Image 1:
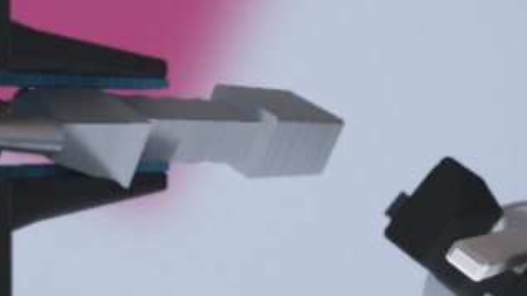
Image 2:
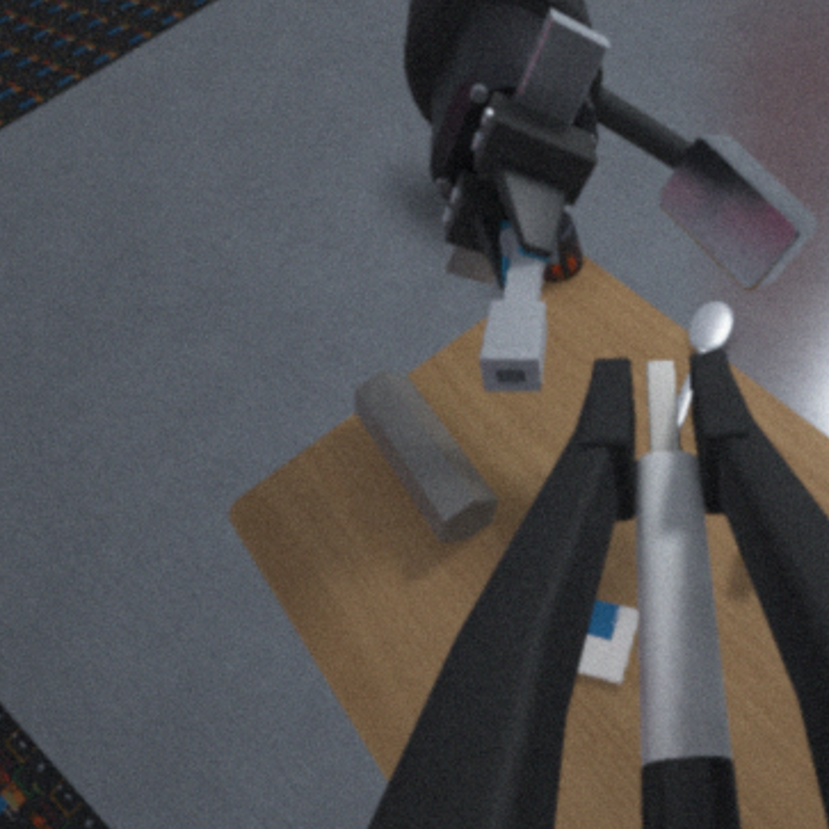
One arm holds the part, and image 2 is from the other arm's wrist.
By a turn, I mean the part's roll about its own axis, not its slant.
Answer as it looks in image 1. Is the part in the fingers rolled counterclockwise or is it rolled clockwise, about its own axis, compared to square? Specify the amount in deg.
Clockwise, 26.5 deg
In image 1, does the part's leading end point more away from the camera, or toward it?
Away
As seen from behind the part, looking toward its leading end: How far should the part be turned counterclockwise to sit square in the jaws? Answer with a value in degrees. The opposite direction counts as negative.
+26.5
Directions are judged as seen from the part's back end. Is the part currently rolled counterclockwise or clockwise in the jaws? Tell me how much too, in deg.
Clockwise, 26.5 deg
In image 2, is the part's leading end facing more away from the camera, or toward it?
Toward
